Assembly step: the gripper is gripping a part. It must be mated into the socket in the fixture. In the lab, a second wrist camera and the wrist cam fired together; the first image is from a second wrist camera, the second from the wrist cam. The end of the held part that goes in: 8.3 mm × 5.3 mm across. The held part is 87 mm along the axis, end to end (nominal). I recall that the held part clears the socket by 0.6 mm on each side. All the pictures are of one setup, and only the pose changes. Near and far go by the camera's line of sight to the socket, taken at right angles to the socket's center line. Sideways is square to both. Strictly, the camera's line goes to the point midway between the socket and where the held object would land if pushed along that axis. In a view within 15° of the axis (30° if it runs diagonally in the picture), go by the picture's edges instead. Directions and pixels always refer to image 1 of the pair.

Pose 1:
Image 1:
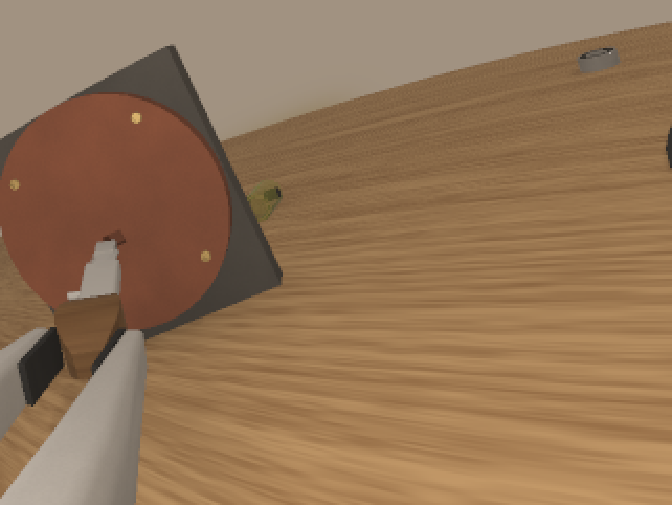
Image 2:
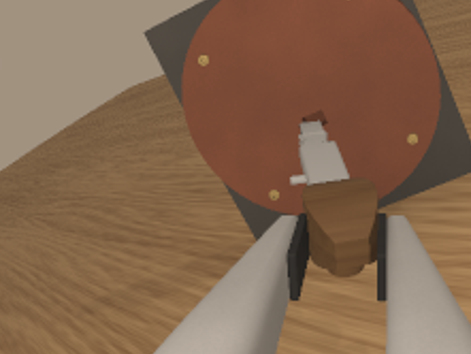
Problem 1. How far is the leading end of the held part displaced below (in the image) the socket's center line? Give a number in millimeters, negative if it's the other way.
0.5
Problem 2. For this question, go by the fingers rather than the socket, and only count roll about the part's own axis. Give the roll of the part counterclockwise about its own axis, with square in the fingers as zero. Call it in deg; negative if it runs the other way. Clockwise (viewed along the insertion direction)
1.6
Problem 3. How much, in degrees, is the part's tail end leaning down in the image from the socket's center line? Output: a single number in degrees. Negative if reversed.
5.8
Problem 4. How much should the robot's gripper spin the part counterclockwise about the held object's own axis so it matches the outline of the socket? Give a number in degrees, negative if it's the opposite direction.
20.6
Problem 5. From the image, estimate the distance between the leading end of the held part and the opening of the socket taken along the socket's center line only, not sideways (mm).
7.1

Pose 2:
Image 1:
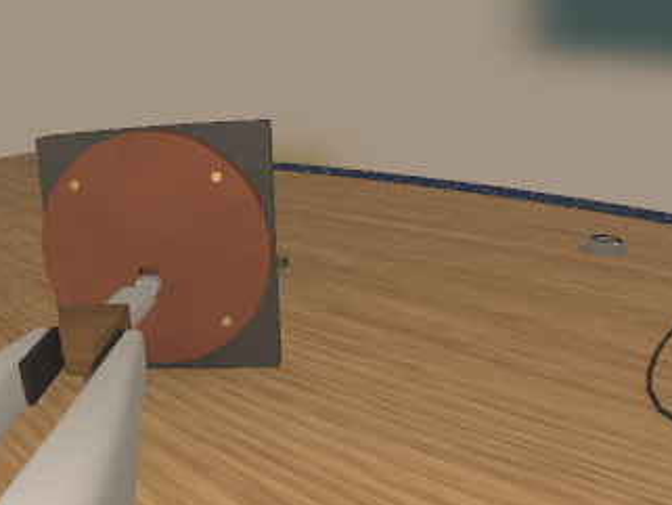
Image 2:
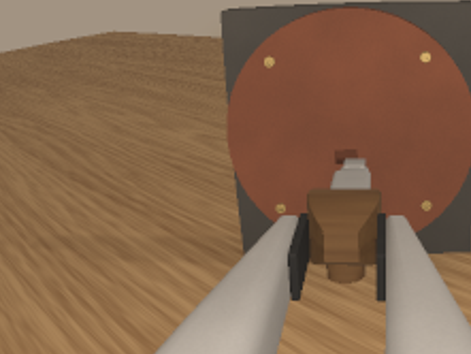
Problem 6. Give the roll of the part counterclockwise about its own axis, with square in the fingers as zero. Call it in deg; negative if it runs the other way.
0.0
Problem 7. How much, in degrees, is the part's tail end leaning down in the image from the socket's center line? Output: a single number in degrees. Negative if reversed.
-3.2
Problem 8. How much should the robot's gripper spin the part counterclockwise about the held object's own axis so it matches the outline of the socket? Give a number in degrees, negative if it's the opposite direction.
1.3
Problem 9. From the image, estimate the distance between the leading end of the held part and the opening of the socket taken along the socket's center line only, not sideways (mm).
10.5

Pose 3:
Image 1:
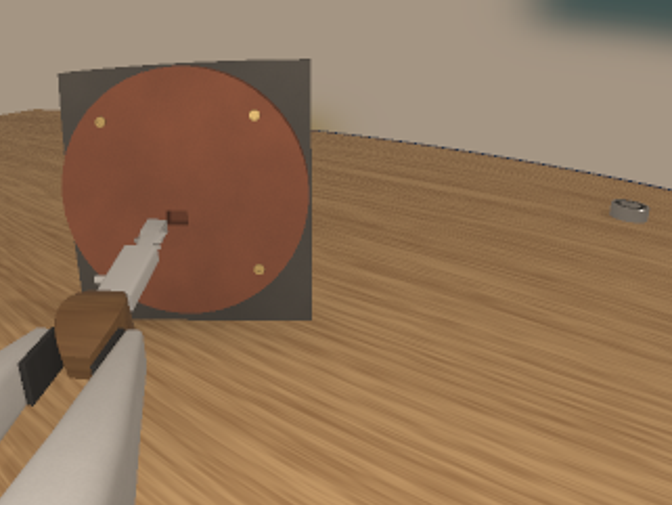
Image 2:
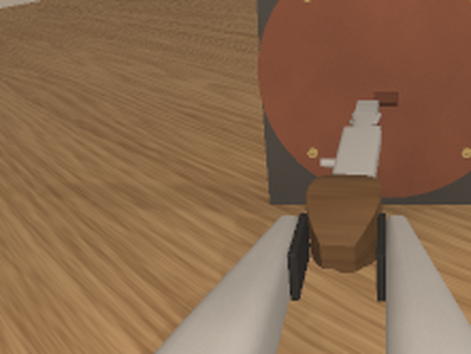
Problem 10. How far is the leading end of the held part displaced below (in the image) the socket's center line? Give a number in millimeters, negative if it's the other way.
0.7
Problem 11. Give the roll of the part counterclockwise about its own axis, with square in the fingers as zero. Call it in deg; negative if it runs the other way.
0.5
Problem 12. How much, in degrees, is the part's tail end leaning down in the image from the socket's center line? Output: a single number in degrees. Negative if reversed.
13.2
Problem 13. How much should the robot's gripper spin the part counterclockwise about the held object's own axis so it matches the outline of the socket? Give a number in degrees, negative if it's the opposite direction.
0.0
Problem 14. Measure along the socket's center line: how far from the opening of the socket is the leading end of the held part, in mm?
Can't tell exactly from this far: about 2 to 29 mm. A closer look would help.

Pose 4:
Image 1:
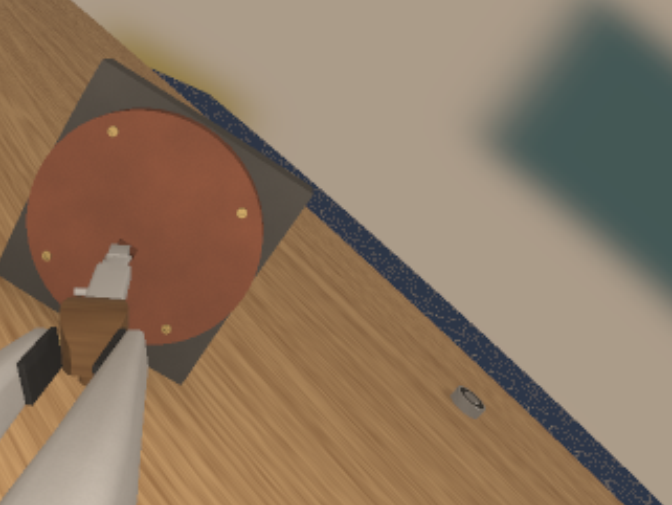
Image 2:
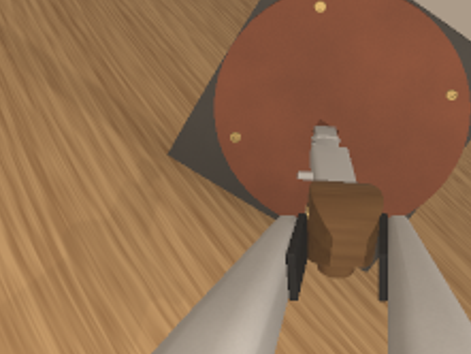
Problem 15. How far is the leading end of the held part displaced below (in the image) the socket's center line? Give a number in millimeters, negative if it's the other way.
-2.4
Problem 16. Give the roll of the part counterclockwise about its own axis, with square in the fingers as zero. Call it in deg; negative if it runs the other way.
-9.5
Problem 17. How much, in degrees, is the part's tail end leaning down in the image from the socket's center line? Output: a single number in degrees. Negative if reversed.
4.7
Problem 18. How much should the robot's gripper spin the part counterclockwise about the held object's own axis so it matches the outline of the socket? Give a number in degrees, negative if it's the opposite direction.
-26.1
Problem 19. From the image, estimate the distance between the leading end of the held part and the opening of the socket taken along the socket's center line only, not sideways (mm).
7.5

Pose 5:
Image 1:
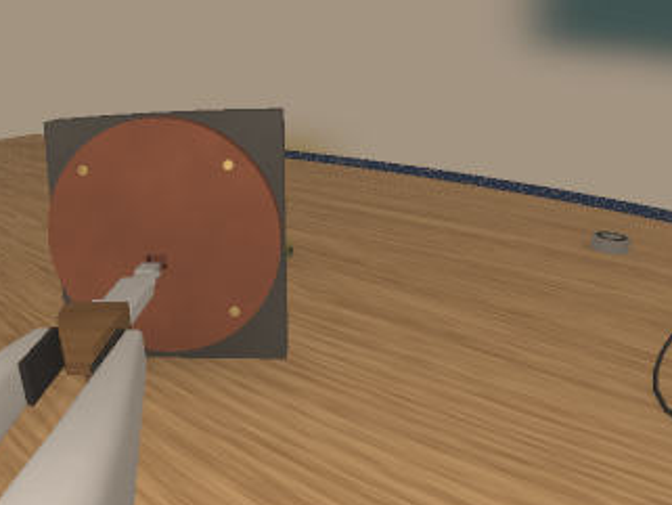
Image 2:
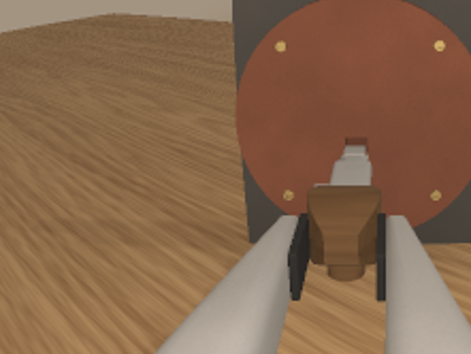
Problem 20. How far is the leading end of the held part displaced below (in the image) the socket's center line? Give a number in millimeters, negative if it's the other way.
0.0
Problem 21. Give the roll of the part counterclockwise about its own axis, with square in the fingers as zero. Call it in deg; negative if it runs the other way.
0.0
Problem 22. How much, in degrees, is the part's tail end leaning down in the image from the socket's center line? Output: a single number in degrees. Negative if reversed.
0.0
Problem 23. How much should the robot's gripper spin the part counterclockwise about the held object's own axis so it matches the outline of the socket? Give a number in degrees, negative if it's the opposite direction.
0.0
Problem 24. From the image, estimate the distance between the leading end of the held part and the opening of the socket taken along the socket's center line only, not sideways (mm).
9.2

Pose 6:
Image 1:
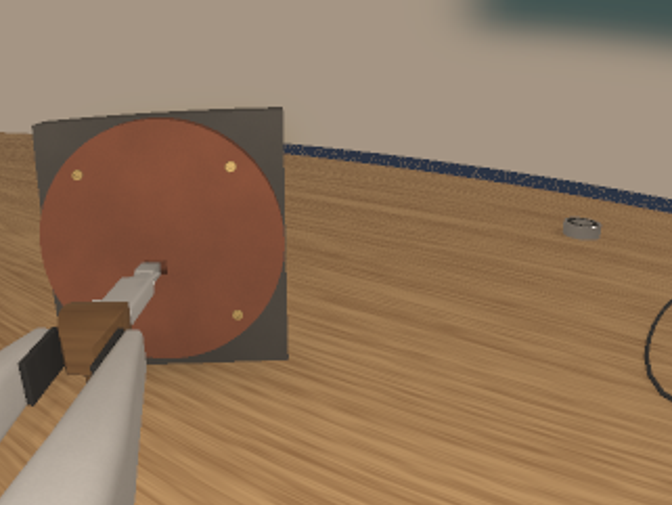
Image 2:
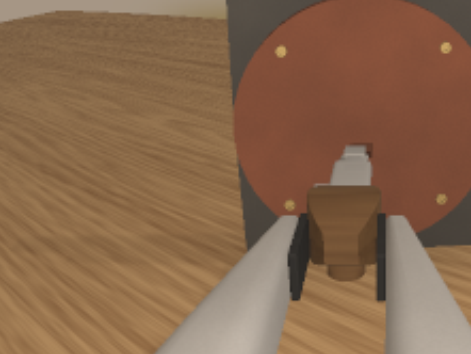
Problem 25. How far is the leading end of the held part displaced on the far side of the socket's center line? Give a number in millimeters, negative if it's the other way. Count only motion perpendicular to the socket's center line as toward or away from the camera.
1.1
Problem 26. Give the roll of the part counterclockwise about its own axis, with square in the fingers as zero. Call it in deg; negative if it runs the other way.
0.0
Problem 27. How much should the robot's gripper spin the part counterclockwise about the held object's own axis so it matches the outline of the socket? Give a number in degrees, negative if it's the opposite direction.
0.1
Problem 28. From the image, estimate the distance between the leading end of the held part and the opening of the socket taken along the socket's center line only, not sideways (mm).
0.6
